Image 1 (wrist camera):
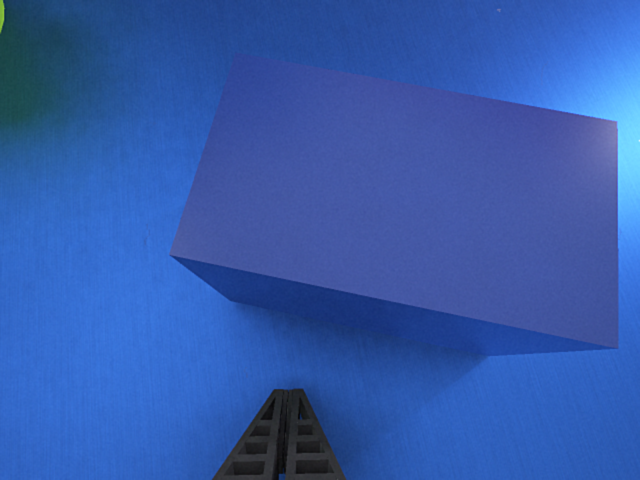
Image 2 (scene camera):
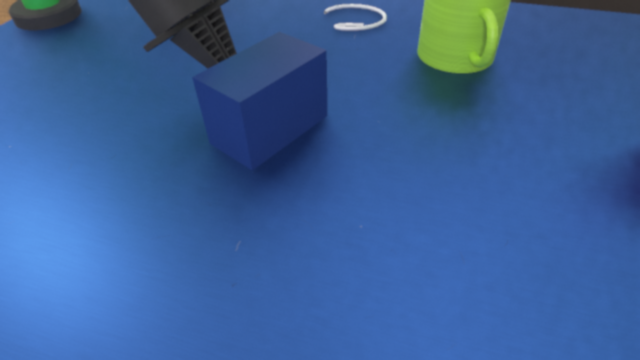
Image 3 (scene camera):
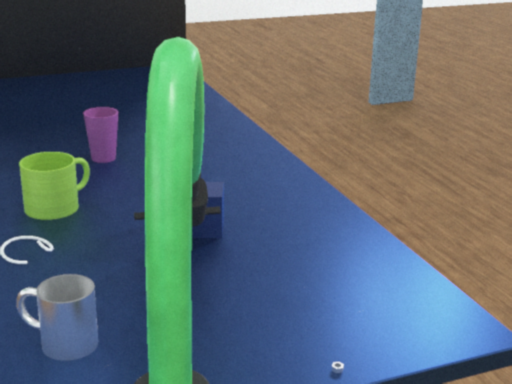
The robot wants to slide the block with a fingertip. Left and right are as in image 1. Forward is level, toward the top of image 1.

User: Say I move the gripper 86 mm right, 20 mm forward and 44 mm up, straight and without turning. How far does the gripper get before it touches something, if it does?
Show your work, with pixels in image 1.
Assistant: Path of the gripper's tip: (288, 396) to (606, 328)
Height above the table: 12 mm to 56 mm
After 70 mm, a finger hits the block at (514, 343).
Answer: About 70 mm

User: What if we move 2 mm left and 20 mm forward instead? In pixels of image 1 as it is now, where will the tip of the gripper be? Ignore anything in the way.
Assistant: (284, 336)

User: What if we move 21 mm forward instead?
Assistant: (290, 336)
